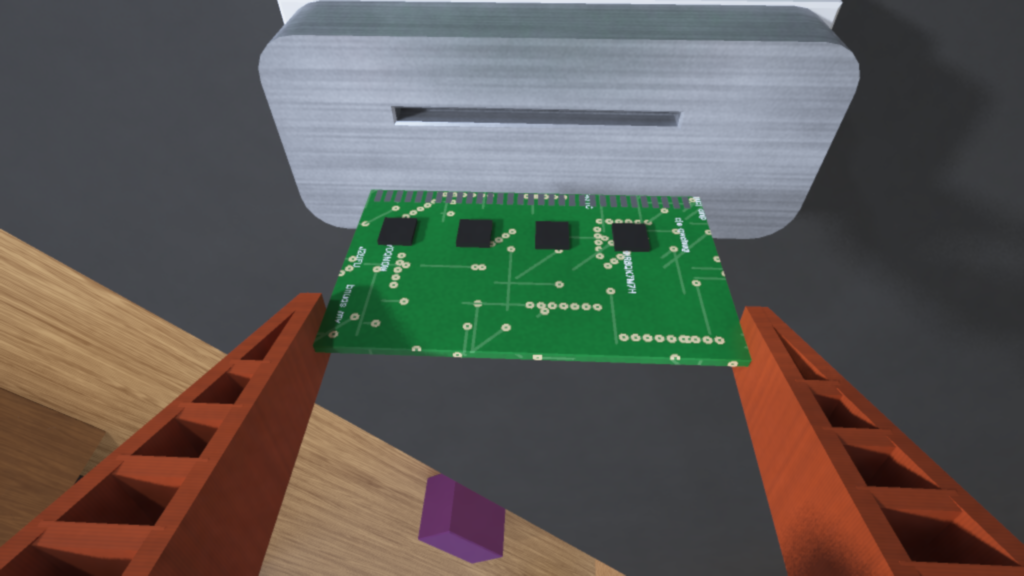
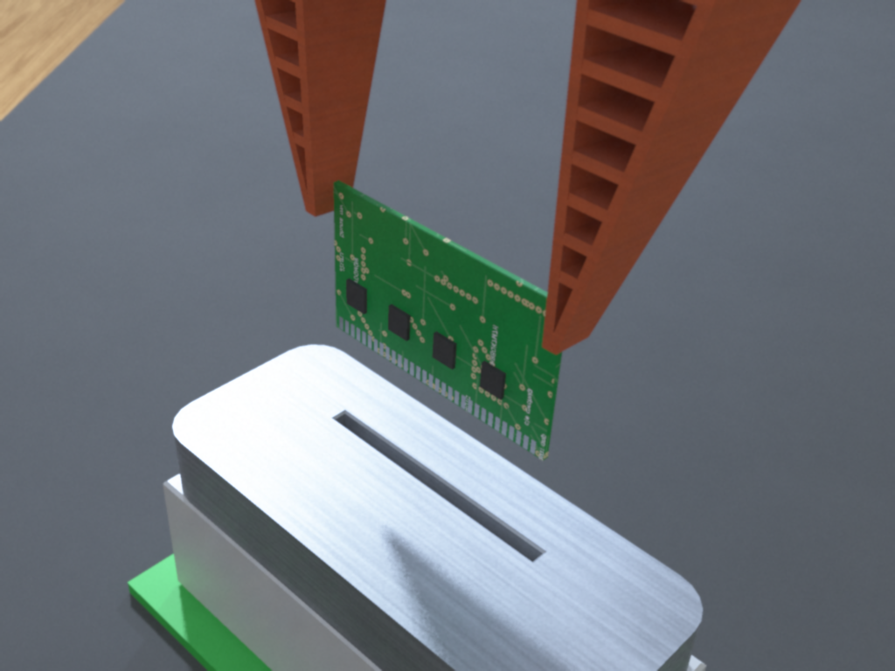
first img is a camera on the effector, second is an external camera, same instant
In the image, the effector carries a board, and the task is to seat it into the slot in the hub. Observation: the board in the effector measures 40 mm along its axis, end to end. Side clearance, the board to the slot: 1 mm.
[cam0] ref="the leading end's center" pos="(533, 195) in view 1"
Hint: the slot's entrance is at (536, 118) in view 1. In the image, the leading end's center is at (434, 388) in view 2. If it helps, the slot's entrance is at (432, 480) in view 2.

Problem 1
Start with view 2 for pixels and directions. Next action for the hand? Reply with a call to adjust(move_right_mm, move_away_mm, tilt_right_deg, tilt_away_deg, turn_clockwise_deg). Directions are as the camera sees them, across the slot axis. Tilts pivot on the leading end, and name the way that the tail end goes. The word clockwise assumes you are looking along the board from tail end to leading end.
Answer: adjust(0.5, 0.4, 0, 0, 0)
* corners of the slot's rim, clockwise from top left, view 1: (394, 108), (681, 113), (678, 128), (396, 122)
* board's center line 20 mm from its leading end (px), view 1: (531, 265)
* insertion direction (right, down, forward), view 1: [0.05, -0.72, 0.70]
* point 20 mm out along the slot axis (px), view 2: (435, 417)
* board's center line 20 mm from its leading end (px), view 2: (438, 316)
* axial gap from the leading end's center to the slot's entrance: 29.2 mm
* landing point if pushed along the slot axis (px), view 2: (429, 481)
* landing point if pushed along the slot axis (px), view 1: (535, 120)
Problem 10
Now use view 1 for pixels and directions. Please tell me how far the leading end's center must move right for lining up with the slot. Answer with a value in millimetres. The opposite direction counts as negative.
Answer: +0.1
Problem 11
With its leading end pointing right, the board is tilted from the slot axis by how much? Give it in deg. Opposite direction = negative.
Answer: -0.1
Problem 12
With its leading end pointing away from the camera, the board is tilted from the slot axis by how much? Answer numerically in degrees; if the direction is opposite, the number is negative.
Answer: 0.0
